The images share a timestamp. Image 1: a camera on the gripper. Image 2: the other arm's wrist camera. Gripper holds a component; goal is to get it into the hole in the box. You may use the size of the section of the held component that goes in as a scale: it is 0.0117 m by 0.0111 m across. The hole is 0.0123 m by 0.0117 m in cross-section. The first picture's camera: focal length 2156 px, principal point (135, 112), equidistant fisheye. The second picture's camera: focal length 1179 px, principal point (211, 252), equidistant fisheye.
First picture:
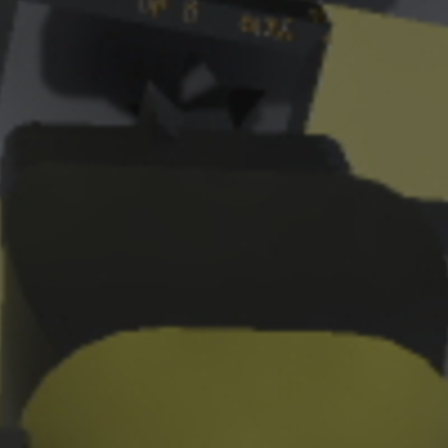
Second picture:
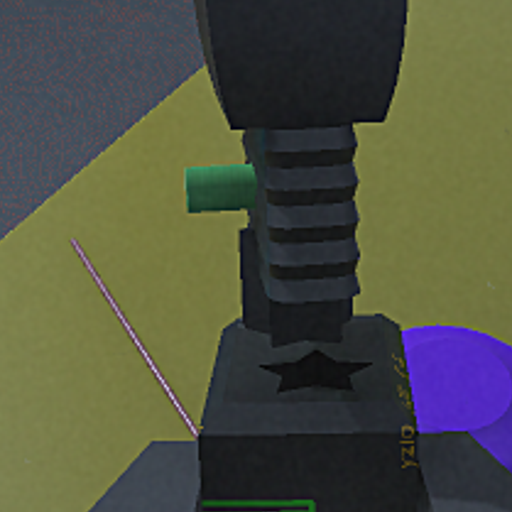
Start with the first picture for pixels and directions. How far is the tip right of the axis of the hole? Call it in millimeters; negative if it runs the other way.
-3.3

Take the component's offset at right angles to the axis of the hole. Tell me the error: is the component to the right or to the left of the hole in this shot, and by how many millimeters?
To the left, 3.3 millimeters

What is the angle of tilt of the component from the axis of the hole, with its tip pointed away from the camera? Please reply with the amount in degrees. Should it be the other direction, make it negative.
0.3

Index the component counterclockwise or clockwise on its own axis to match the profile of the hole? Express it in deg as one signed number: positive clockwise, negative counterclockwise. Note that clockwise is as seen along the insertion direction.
8.5

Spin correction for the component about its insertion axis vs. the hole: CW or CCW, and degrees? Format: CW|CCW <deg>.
CW 8.5
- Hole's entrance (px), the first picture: (198, 119)
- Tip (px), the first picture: (165, 144)
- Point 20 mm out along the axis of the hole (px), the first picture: (225, 208)
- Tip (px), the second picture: (300, 330)
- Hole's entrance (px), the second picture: (315, 371)
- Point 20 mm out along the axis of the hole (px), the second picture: (310, 181)
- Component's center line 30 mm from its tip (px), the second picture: (290, 40)
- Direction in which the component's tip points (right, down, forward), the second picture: [0.05, 0.96, 0.27]
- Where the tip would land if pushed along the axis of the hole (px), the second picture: (301, 361)
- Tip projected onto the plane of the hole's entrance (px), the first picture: (161, 130)
